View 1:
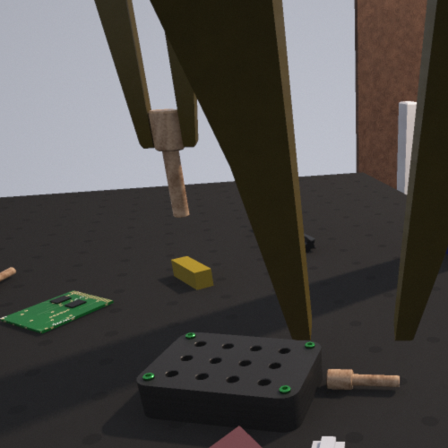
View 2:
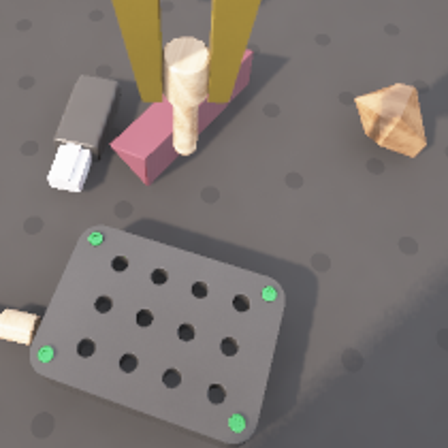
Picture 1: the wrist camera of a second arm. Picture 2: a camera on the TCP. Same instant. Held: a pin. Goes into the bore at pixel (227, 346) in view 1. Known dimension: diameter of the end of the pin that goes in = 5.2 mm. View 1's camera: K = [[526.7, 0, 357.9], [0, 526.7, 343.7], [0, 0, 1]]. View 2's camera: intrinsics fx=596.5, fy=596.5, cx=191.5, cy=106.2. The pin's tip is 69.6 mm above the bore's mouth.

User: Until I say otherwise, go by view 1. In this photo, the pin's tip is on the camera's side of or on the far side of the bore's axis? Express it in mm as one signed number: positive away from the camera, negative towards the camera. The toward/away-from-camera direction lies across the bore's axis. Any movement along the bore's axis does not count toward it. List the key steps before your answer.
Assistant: Bottom at [181, 215], bore at [227, 346]
Gap along the axis ≈ 69.6 mm
Pushed straight in, it lands at [210, 390]
Its miss has a component of 40.9 px towards the camera
Scale that way ≈ 1.13 px/mm
Offset = 40.9 / 1.13 = 36.2 mm
=> -36.2
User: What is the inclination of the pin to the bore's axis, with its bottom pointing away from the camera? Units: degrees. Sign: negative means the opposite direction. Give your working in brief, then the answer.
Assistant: If it were straight, the pin would be seen about 77° from end-on
It's seen about 76° from end-on
Its back end leans 77 - 76 = 1° towards the camera, so its bottom points away from the camera
=> 1
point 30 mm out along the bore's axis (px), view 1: [219, 285]
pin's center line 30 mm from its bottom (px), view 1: [165, 119]
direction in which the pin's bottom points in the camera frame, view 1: [0.01, 0.88, 0.48]
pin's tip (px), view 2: [185, 145]
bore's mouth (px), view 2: [172, 377]
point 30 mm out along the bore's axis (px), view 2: [170, 355]
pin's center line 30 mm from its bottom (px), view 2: [185, 62]
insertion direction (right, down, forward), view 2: [-0.01, 0.56, 0.83]
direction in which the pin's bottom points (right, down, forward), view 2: [-0.01, 0.58, 0.82]
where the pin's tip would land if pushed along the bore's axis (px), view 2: [184, 254]
